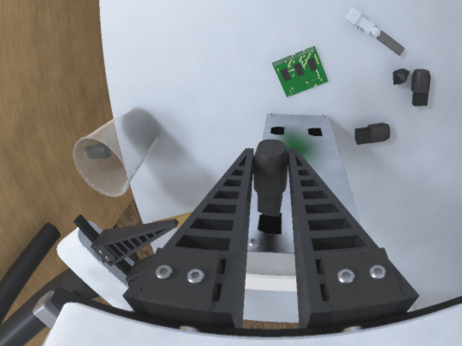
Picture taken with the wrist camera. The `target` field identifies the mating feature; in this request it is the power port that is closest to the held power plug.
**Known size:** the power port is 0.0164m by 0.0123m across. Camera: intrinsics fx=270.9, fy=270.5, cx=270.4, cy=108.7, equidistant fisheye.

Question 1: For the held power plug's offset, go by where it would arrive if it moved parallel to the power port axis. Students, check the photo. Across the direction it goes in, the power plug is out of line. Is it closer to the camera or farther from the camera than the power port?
Farther

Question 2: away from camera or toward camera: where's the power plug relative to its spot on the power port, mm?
away from camera, 4 mm

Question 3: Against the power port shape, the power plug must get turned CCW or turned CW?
CCW

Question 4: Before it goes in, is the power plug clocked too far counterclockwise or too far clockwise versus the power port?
clockwise
